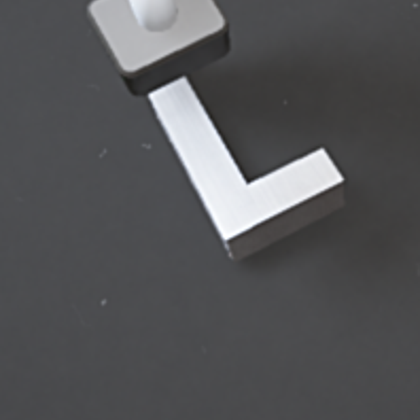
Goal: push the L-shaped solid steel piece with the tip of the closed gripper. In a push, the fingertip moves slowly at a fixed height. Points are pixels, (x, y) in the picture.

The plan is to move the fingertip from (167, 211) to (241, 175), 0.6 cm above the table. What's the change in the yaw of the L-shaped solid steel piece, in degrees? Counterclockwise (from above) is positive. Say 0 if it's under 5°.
0
